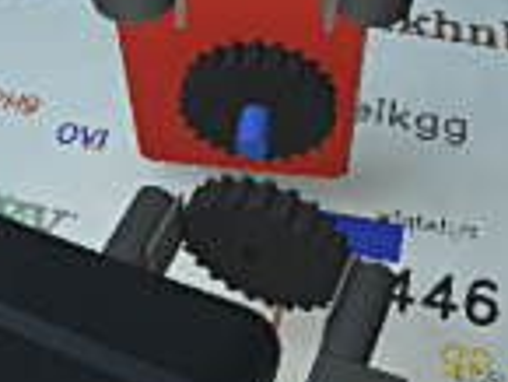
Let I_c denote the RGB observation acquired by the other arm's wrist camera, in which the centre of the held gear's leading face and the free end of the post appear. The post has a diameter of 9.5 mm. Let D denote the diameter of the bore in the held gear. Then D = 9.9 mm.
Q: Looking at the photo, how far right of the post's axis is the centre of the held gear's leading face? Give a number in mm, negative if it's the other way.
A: 9

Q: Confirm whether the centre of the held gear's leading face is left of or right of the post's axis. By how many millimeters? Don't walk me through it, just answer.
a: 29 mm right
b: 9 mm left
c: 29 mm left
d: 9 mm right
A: d

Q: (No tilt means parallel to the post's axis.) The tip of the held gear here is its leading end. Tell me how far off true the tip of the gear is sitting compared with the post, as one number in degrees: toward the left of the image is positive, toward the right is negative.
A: -15°

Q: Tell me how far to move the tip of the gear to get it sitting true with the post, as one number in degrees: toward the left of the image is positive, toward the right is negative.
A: 15°

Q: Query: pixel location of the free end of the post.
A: [251, 148]

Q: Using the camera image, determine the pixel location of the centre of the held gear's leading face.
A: [270, 233]

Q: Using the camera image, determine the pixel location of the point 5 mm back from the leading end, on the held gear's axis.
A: [264, 247]

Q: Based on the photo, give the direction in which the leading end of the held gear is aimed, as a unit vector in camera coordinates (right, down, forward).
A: [0.42, -0.69, 0.59]

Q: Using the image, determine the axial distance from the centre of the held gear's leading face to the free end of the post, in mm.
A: 29

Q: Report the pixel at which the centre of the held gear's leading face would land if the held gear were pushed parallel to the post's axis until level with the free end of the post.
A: [281, 150]

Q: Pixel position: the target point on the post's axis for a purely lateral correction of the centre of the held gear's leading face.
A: [238, 231]

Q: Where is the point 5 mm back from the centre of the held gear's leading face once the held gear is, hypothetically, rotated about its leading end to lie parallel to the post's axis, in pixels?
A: [268, 249]
